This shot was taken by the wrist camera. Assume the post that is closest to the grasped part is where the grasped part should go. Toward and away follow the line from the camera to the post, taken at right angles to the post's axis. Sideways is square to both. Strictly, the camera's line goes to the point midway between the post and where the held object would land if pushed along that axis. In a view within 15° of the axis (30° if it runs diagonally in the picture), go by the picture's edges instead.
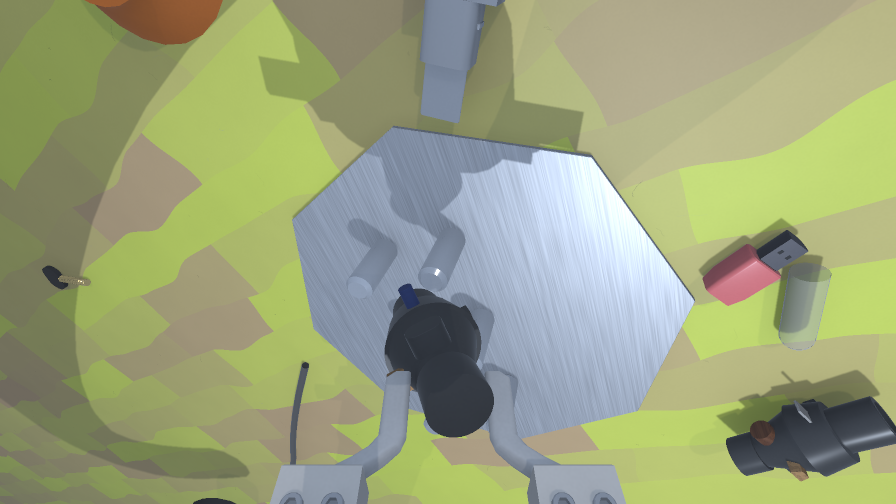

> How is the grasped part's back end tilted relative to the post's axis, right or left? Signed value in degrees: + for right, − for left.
19
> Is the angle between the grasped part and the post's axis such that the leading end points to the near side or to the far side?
far side
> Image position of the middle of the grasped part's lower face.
(417, 311)
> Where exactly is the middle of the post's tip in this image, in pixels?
(431, 282)
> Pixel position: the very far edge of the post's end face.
(427, 289)
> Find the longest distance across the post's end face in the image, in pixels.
22
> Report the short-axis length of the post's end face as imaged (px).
16
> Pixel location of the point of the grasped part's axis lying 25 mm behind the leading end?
(430, 341)
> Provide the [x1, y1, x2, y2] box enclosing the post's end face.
[420, 273, 442, 290]
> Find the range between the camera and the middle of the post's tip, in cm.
16.9 cm
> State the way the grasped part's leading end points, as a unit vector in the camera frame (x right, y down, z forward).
[-0.24, -0.25, 0.94]
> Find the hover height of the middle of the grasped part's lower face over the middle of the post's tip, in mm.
15.7
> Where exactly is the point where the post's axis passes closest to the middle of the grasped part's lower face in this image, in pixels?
(418, 308)
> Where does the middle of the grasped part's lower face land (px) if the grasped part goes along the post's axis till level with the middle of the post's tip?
(429, 284)
